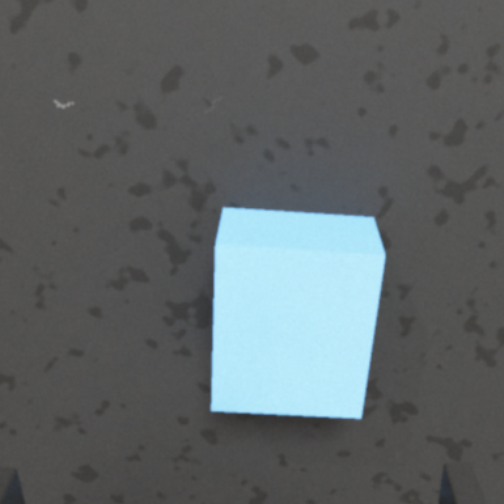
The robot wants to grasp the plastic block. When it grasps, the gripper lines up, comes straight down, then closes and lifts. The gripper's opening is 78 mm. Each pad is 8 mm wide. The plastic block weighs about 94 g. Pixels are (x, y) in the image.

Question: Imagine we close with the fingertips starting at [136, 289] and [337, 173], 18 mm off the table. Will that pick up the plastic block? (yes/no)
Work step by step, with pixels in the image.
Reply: Way in: clear.
The fingers overlap it by 14 mm from their tips.
They meet a corner or a slope.
That's too steep for friction to hold.
Answer: no
